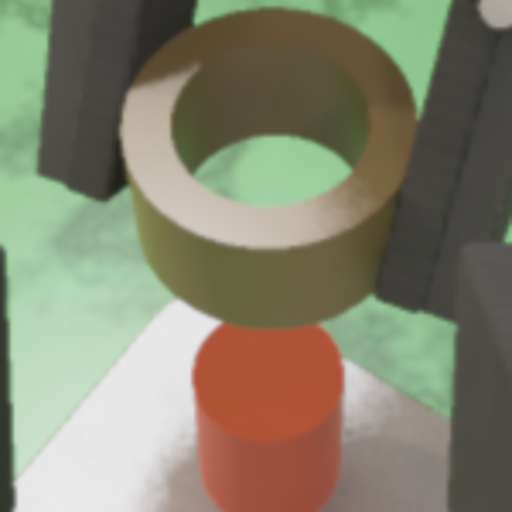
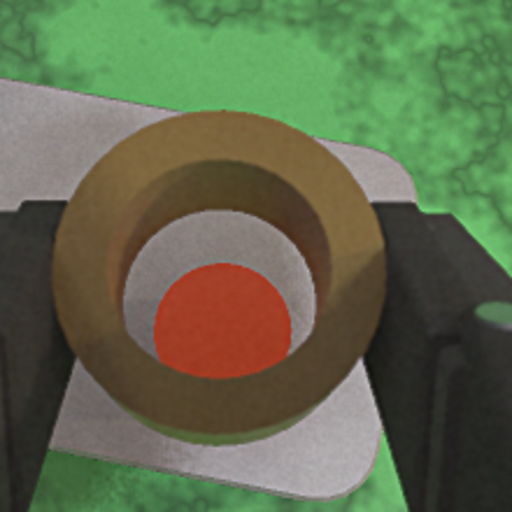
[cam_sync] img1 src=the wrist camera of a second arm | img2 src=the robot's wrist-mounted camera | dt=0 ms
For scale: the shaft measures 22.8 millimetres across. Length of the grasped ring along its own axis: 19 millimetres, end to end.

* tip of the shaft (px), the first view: (267, 373)
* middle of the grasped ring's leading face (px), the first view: (273, 212)
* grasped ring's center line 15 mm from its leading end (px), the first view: (270, 144)
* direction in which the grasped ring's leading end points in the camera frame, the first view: [0.02, 0.50, 0.87]
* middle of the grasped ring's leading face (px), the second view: (219, 302)
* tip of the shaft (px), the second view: (222, 330)
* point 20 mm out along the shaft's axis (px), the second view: (222, 308)
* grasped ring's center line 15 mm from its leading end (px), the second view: (219, 275)
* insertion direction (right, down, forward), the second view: [-0.01, 0.23, 0.97]
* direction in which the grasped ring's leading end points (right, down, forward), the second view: [-0.02, 0.25, 0.97]
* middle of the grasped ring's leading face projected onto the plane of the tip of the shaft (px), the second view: (221, 346)
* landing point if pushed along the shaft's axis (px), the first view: (276, 359)
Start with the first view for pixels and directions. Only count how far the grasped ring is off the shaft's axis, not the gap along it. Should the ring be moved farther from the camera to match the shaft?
No
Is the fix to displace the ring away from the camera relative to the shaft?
No
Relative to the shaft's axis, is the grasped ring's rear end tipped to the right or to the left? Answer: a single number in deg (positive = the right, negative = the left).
-1
